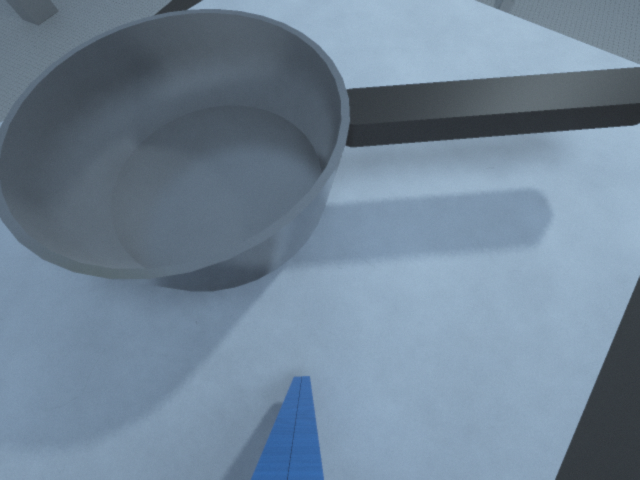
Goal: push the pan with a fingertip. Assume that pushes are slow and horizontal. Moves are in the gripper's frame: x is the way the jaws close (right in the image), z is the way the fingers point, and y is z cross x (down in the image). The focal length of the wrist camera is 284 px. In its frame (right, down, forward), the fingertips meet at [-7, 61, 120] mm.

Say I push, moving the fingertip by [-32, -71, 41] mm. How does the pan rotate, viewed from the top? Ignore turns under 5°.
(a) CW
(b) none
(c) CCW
b

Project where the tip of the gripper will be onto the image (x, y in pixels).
[244, 215]

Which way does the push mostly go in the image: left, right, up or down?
up

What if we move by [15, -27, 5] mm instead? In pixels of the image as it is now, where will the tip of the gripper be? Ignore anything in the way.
[335, 317]

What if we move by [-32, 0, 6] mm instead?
[231, 377]

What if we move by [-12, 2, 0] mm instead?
[274, 390]
